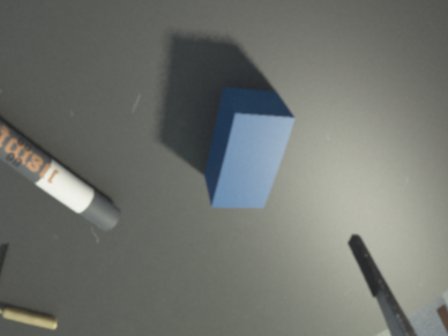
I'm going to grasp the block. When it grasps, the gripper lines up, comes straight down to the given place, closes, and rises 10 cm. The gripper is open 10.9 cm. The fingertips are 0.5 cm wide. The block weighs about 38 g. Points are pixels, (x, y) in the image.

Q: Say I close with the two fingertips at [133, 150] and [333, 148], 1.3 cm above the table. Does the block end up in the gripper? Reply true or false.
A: true
